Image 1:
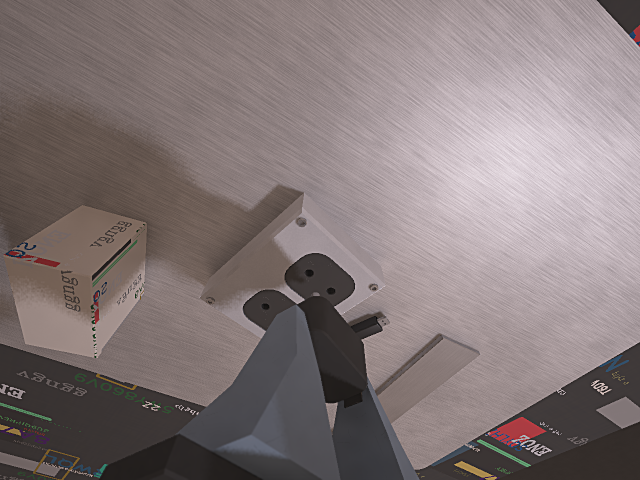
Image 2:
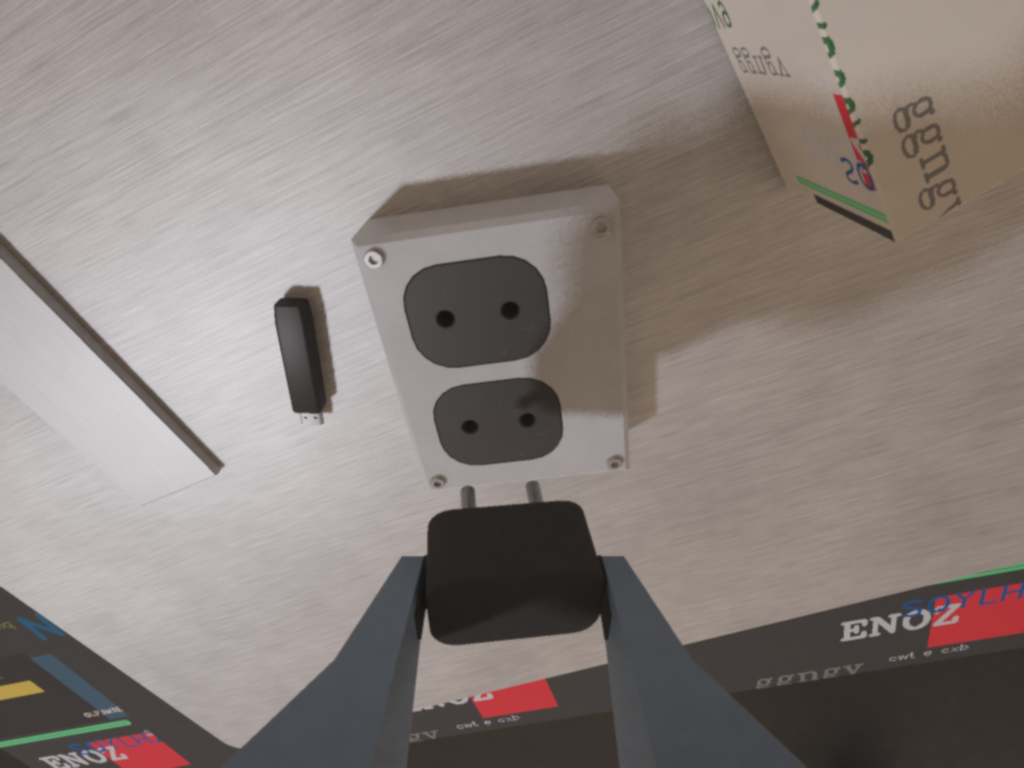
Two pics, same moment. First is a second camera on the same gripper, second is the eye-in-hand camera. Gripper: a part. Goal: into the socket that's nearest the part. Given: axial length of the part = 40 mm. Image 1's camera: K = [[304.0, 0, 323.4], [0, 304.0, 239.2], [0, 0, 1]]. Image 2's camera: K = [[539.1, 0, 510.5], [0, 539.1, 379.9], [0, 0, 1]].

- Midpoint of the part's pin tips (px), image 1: (326, 307)
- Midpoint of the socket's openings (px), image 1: (320, 282)
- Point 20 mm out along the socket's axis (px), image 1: (319, 306)
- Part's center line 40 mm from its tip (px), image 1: (322, 369)
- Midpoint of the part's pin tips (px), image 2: (500, 487)
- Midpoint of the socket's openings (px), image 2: (498, 423)
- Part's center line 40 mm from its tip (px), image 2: (516, 610)
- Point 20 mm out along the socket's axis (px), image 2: (497, 463)
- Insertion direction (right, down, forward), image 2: [0.00, -0.52, 0.85]
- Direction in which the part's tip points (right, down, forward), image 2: [-0.11, -0.54, 0.83]
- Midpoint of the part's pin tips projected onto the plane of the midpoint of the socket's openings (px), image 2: (501, 435)
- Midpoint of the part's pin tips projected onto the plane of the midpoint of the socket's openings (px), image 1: (325, 278)
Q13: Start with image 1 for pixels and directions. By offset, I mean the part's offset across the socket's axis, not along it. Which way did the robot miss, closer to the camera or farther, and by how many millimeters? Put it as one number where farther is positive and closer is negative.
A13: -3 mm
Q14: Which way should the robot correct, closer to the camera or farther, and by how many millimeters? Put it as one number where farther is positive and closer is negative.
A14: +3 mm
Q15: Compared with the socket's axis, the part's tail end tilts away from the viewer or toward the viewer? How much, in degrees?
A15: Toward, 6.1°
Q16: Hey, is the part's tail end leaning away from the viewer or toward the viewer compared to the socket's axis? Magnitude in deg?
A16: Toward, 6.1°
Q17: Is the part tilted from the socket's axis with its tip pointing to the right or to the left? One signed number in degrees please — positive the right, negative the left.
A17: 2.5
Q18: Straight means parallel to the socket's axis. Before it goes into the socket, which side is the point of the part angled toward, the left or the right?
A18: It's angled toward the right.
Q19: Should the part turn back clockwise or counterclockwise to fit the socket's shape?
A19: counterclockwise
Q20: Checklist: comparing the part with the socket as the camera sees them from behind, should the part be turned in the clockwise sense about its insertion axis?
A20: No
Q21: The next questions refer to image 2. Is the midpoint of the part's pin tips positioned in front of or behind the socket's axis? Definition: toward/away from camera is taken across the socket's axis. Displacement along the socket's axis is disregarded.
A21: Behind
